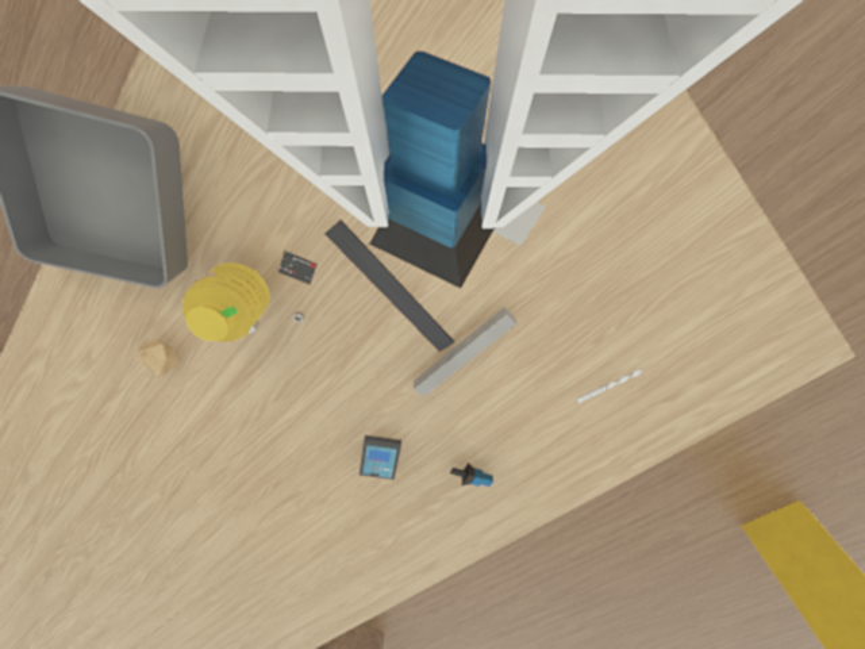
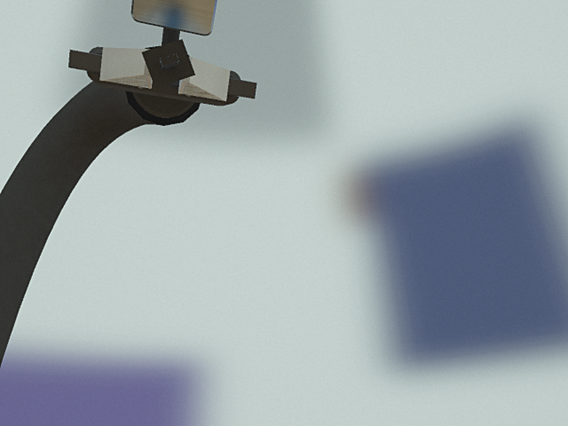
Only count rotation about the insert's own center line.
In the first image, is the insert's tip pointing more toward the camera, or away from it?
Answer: away
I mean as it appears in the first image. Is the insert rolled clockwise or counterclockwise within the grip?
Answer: clockwise
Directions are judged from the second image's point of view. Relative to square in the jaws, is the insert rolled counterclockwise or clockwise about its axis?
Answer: counterclockwise
